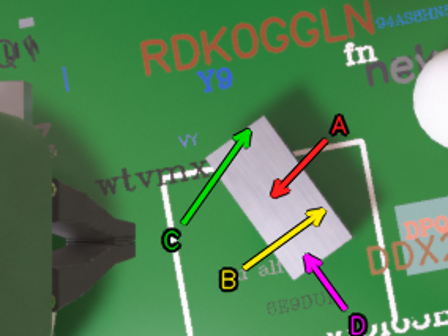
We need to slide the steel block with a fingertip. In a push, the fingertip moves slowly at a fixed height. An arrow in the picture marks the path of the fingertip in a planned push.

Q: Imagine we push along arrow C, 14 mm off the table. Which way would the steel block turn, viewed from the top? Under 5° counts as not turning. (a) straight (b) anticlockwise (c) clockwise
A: c
